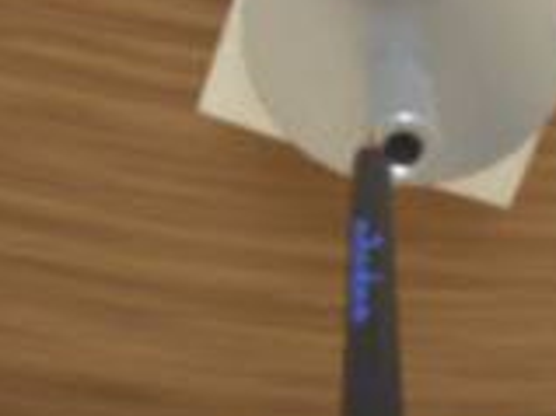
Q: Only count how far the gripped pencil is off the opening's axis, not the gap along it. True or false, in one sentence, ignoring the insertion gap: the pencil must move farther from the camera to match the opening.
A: True, it must move farther from the camera.
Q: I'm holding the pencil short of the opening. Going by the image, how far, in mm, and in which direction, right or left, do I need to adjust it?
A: 6.4 mm, right
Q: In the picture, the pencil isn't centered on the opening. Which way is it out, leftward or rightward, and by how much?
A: Leftward, 6.4 mm
